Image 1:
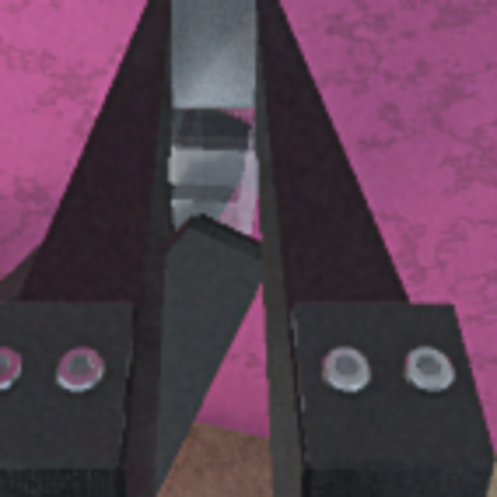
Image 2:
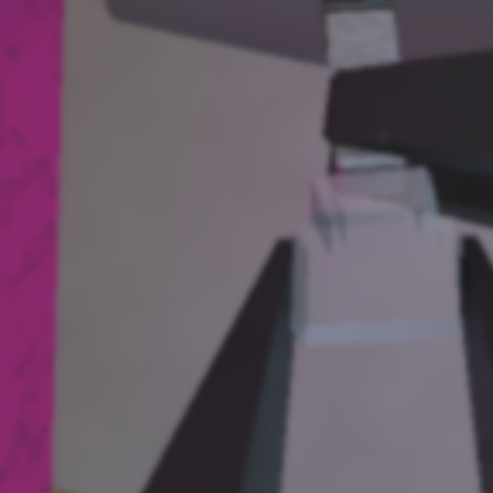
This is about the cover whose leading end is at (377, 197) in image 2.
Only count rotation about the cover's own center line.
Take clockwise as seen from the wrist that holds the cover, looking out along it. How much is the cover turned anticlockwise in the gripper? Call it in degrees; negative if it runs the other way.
8.7

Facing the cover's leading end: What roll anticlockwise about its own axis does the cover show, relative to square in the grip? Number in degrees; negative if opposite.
-8.7
